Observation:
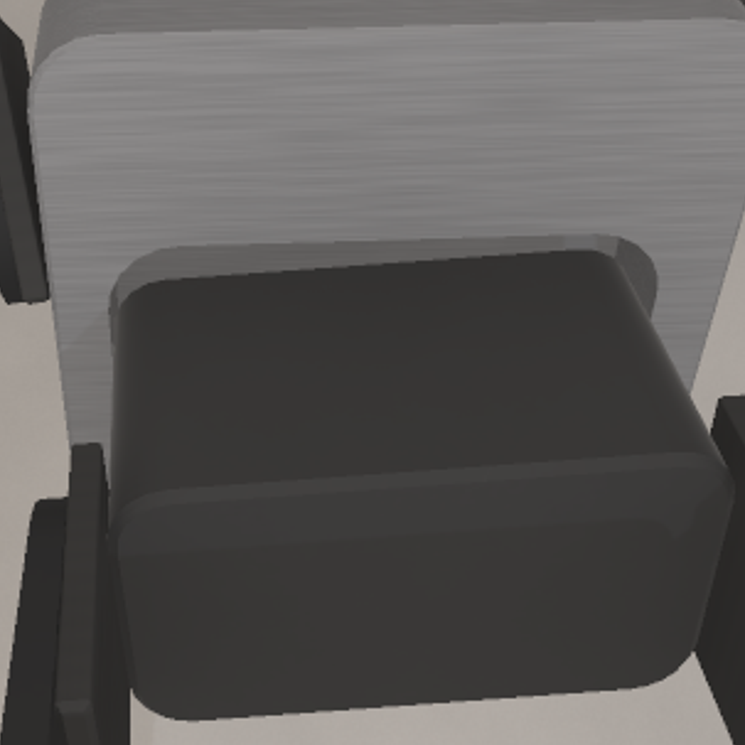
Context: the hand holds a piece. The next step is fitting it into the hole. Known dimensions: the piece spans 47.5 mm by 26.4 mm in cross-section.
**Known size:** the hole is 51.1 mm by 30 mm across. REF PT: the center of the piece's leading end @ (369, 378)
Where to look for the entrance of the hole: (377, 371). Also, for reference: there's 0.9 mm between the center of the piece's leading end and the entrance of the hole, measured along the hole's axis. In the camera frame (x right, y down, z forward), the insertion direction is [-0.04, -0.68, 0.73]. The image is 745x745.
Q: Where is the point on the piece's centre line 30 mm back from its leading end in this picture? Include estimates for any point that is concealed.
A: (417, 602)

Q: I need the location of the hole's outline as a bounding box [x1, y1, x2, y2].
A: [108, 235, 654, 489]

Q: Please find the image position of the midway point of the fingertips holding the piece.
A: (404, 523)

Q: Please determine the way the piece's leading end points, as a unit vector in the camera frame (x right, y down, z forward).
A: [-0.05, -0.65, 0.76]

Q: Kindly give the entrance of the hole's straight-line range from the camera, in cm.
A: 12.9 cm

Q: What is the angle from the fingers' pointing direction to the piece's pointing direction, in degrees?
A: 0 deg

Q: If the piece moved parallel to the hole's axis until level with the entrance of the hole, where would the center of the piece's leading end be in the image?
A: (367, 371)

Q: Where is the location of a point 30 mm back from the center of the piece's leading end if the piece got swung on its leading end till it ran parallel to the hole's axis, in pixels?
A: (411, 613)

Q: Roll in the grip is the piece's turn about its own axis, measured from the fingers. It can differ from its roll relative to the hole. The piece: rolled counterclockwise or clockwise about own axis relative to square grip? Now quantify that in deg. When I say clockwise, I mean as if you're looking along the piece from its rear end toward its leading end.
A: 0 deg

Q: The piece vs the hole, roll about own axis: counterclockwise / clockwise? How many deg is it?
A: counterclockwise, 2 deg

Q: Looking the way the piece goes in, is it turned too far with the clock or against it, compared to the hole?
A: Against it

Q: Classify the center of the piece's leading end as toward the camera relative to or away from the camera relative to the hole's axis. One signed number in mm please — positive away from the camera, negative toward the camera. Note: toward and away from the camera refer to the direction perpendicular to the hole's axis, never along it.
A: -0.2

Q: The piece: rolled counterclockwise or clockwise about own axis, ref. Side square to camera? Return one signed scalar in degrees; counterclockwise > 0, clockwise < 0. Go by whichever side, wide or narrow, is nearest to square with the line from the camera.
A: -11

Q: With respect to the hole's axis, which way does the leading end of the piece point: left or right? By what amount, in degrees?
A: left, 1 deg

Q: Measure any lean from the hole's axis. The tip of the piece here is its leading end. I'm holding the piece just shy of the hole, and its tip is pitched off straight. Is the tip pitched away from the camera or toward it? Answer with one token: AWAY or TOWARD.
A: AWAY
